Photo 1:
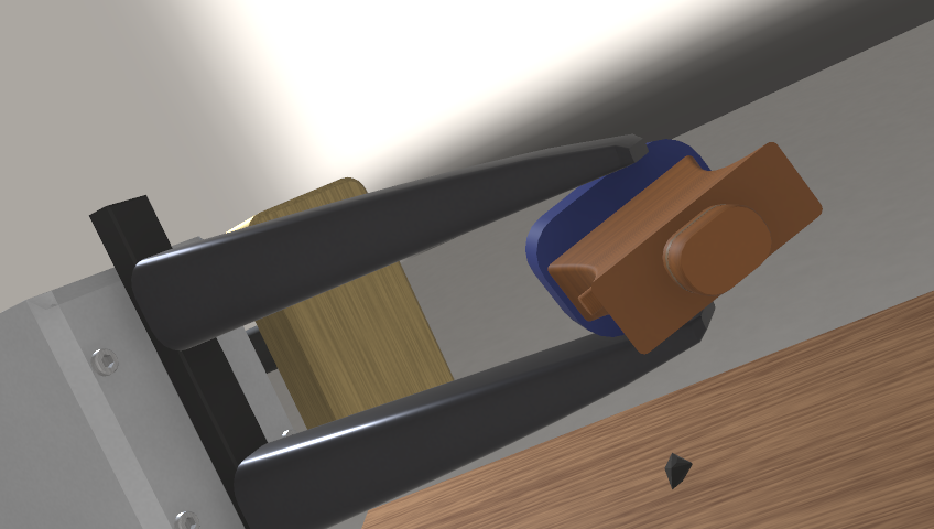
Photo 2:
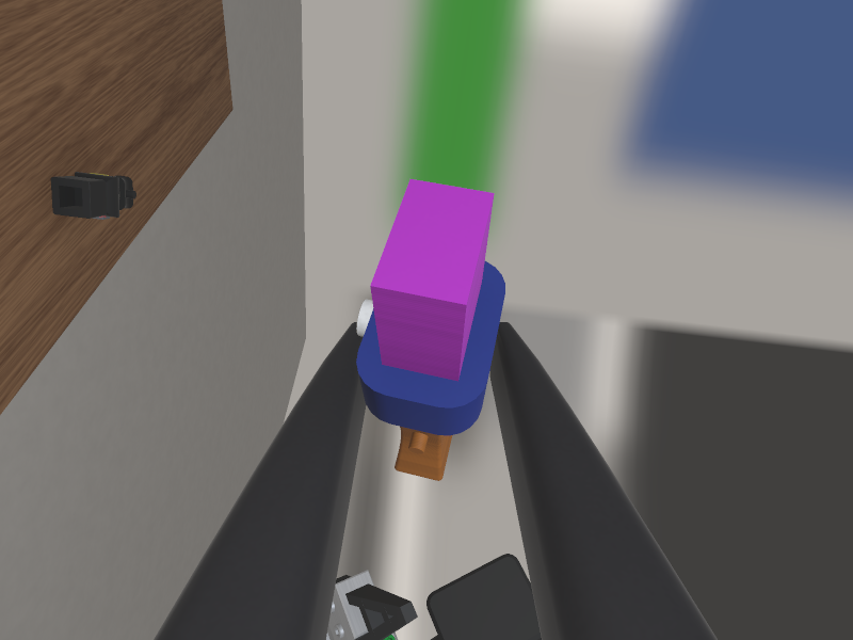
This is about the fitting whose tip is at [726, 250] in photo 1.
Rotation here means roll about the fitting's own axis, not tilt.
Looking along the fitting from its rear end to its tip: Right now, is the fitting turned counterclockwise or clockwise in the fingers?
clockwise
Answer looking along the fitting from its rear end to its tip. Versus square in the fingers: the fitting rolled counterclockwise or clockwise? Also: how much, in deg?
14° clockwise
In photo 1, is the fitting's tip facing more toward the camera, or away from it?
toward
